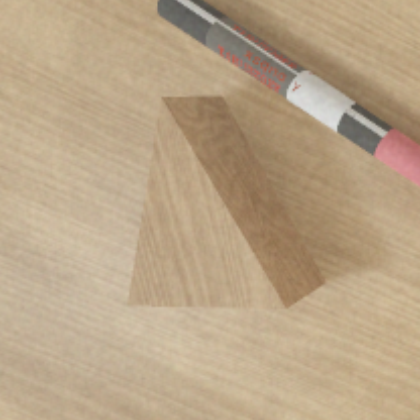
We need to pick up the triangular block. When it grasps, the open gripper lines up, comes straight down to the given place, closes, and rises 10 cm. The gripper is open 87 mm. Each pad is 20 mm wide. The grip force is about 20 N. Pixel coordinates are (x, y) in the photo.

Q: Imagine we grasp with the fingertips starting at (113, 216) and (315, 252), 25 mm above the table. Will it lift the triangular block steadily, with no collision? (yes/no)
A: yes
